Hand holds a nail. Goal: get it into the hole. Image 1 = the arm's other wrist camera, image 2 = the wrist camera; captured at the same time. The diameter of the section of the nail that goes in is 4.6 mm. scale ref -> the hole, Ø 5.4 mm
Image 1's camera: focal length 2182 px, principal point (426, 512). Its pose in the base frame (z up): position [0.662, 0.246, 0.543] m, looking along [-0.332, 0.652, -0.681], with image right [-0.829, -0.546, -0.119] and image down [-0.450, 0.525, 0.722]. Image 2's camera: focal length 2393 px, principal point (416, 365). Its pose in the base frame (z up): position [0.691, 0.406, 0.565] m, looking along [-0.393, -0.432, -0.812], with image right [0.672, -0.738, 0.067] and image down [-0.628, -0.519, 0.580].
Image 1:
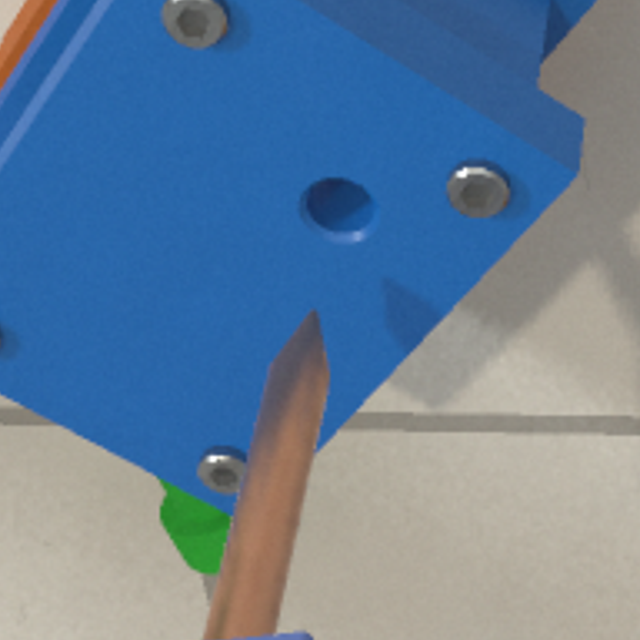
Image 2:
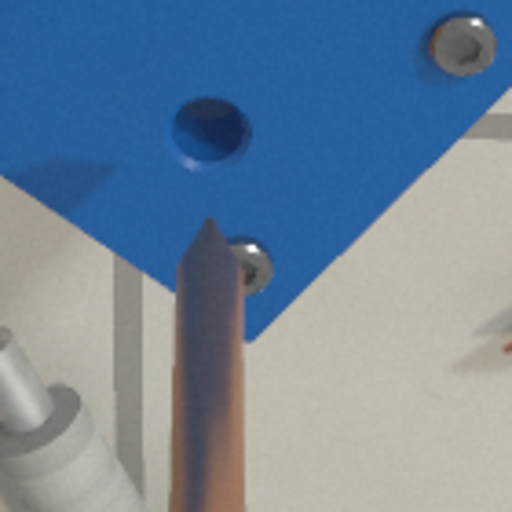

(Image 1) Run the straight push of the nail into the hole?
Yes. It's lined up and straight, so slide it straight in.
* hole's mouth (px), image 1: (339, 210)
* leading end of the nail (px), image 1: (314, 313)
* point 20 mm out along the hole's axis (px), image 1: (299, 385)
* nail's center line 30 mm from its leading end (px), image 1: (243, 618)
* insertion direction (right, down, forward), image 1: [0.12, -0.72, 0.68]
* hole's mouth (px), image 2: (207, 134)
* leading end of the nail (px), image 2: (209, 221)
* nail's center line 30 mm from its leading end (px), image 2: (207, 488)
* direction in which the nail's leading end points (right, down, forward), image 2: [-0.07, -0.58, 0.81]
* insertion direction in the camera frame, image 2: [-0.07, -0.58, 0.81]
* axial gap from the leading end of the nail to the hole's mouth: 12 mm
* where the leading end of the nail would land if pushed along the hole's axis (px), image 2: (210, 133)
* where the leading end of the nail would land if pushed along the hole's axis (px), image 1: (338, 209)
